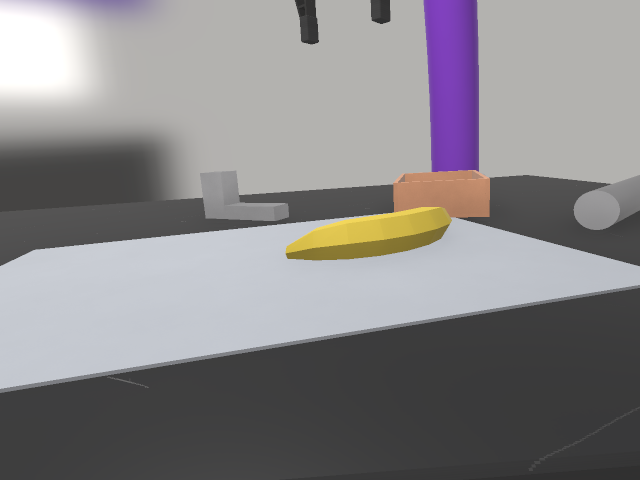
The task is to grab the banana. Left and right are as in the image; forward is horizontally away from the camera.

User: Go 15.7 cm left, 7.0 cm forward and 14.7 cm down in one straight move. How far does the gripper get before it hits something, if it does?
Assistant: All the way
